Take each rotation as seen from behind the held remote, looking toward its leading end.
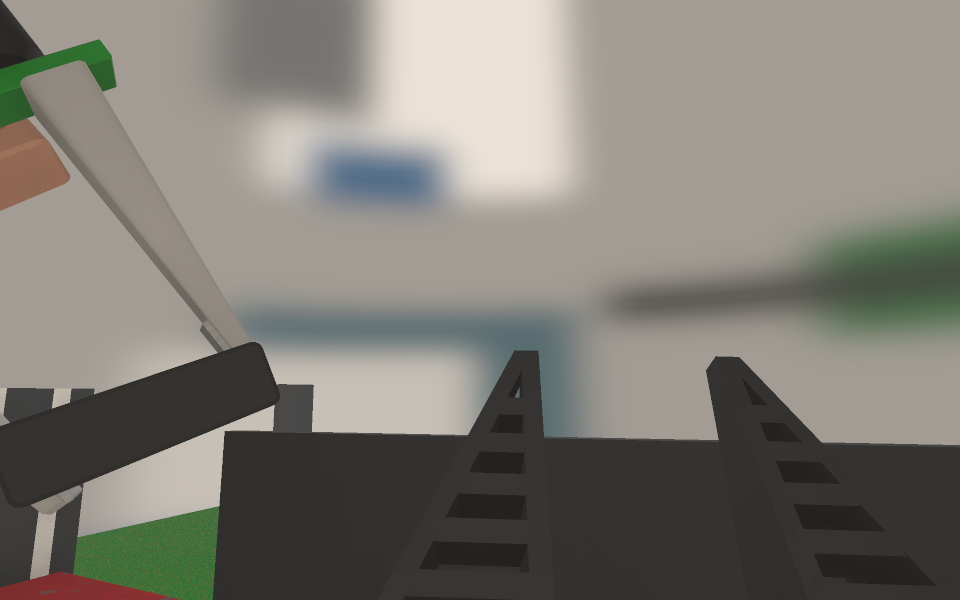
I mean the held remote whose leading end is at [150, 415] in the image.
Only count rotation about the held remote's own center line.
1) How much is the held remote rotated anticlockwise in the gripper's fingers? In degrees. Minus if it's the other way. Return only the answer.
+16.6
